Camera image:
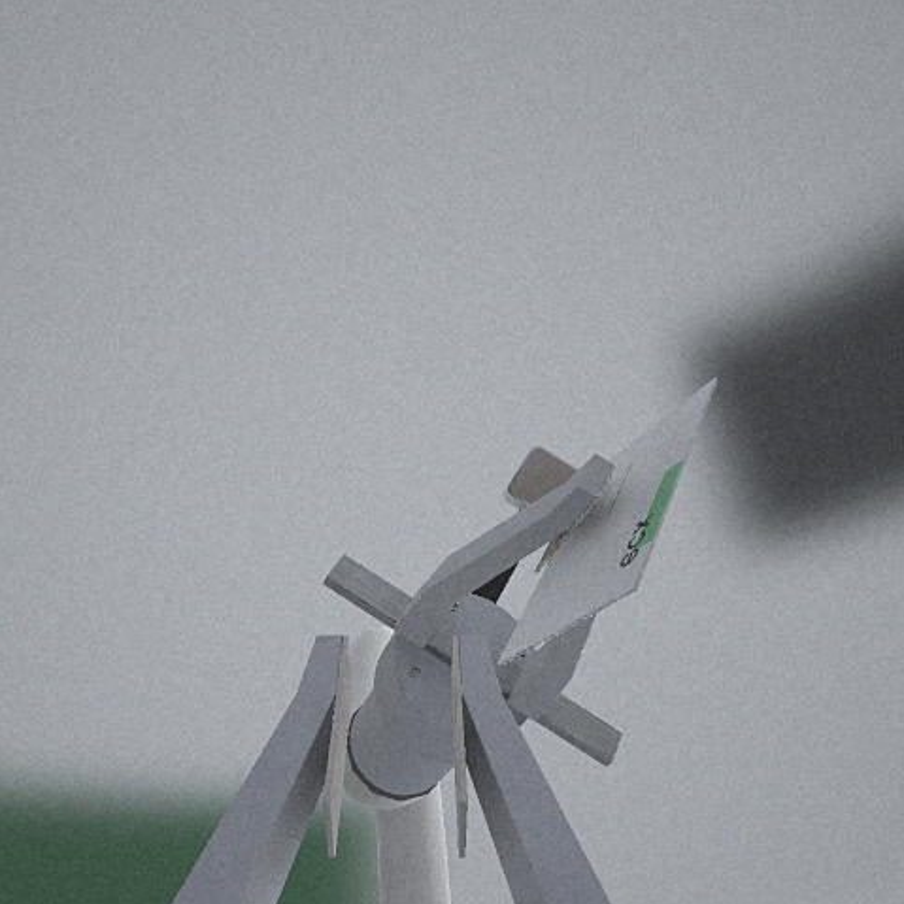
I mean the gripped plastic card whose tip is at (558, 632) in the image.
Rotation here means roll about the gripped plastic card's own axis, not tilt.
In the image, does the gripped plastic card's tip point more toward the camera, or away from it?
toward
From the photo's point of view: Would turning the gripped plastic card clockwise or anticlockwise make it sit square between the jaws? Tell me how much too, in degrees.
anticlockwise, 11.0°
